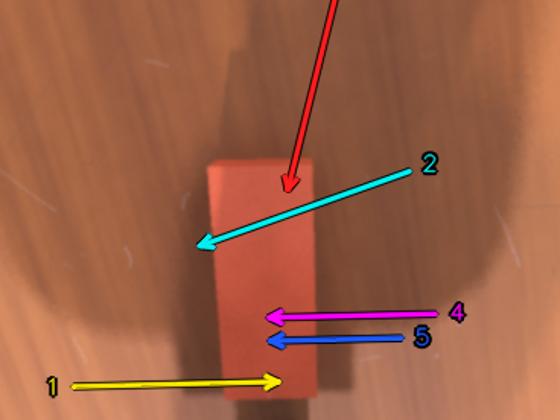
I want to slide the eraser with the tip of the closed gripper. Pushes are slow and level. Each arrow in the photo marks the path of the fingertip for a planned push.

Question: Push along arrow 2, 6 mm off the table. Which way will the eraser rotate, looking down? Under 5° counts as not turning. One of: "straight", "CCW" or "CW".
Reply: CCW
